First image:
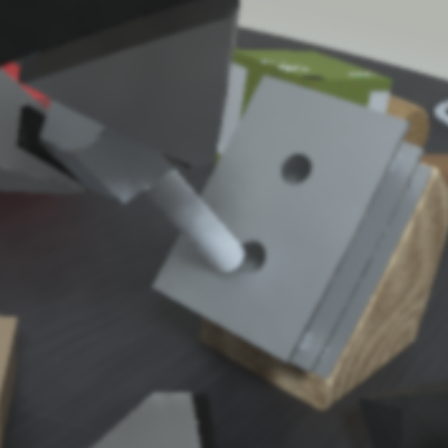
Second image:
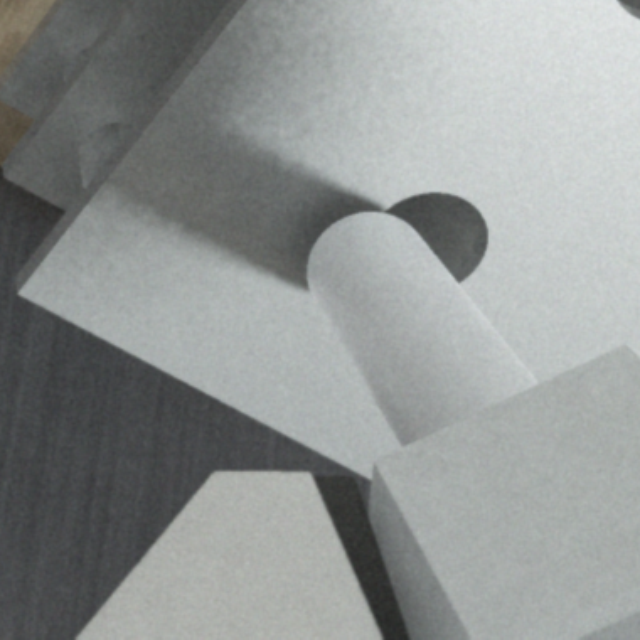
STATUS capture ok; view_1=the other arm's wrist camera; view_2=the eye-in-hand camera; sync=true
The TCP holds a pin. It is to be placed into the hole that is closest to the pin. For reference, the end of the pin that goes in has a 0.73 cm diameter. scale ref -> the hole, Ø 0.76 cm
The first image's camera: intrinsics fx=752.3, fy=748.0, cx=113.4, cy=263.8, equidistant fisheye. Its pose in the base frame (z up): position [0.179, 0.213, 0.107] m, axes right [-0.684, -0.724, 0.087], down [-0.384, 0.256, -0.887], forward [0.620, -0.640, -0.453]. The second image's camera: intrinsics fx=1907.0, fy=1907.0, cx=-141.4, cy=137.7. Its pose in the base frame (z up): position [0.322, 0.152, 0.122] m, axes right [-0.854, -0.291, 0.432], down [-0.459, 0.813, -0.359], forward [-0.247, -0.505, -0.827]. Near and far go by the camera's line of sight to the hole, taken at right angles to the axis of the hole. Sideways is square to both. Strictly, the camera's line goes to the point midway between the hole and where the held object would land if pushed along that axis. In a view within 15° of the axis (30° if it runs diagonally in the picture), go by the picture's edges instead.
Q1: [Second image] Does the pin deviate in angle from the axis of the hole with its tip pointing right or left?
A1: Left

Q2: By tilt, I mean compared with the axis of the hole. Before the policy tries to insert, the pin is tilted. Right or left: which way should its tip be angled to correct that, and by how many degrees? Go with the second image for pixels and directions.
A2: Right, 5 degrees

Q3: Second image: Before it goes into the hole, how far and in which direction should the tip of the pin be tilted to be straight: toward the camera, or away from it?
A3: 12° toward the camera

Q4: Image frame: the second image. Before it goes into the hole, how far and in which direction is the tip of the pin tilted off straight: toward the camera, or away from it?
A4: 12° away from the camera

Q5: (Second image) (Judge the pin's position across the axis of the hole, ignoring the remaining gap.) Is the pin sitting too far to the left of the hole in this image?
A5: Yes

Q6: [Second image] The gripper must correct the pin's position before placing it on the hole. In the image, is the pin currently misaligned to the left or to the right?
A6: To the left

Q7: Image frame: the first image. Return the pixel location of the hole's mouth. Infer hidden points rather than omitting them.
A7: (250, 256)

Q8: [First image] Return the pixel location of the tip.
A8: (229, 258)

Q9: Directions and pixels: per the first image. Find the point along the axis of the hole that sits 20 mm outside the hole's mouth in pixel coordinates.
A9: (208, 228)

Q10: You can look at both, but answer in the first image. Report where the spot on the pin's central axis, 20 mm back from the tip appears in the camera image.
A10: (185, 210)

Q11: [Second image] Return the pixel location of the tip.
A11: (365, 266)

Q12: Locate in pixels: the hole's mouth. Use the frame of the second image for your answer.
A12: (426, 244)

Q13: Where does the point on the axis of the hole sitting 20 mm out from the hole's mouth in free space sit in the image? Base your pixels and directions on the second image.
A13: (522, 447)

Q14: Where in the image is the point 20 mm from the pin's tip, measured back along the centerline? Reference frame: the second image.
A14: (457, 399)

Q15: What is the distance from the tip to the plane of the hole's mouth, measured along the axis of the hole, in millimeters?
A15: 2

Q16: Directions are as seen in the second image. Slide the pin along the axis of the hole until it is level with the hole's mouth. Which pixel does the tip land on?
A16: (358, 249)

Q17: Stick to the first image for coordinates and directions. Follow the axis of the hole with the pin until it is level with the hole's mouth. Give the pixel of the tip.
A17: (233, 260)

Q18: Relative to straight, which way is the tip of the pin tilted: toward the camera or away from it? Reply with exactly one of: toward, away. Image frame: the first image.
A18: toward

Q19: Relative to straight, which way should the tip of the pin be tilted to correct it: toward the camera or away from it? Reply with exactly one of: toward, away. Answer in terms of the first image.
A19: away
